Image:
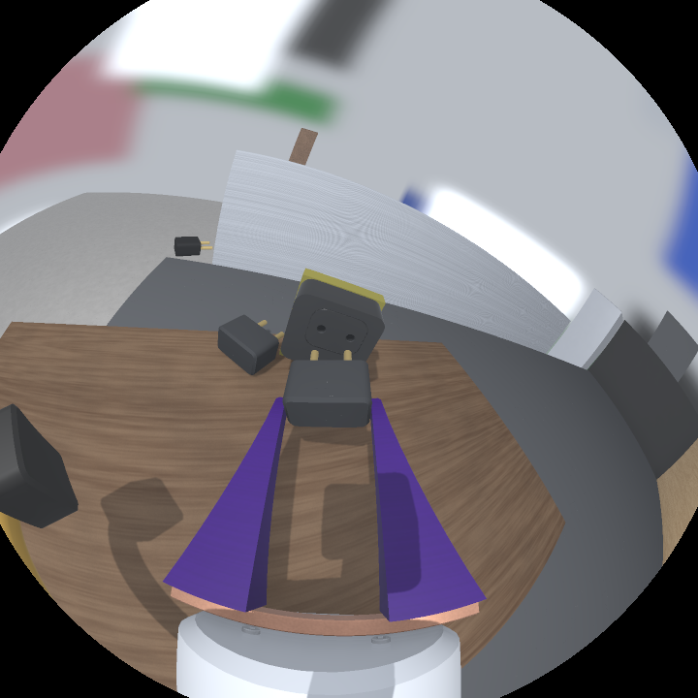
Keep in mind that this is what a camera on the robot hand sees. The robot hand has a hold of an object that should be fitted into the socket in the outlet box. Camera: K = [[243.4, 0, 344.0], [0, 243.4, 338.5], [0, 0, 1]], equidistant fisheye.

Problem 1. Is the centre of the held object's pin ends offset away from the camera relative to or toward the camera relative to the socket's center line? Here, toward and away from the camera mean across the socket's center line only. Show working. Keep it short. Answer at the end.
Tip at [331, 352], socket at [336, 333]
Gap along the axis ≈ 12.8 mm
Pushed straight in, it lands at [332, 339]
Its miss has a component of 5.7 px away from the camera
Scale that way ≈ 1.31 px/mm
Offset = 5.7 / 1.31 = 4.4 mm
Final answer: Away

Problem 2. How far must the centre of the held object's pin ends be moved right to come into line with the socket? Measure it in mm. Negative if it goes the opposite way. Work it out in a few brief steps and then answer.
Tip at [331, 352], socket at [336, 333]
Gap along the axis ≈ 12.8 mm
Pushed straight in, it lands at [332, 339]
Its miss has a component of 3.5 px left
Scale that way ≈ 1.62 px/mm
Offset = 3.5 / 1.62 = 2.2 mm
Final answer: 2.2

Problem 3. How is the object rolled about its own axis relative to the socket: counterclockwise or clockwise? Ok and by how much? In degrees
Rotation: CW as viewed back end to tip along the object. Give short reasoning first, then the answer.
Across its tip, its midline runs from [311, 352] to [351, 352]
Matched to the socket, that would run from [312, 346] to [349, 357]
So it's rolled about 21° counterclockwise
Final answer: 21° counterclockwise

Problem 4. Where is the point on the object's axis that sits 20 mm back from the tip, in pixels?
[329, 376]

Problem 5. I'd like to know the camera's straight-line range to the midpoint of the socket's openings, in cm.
14.9 cm

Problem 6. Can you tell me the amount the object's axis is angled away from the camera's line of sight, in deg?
40
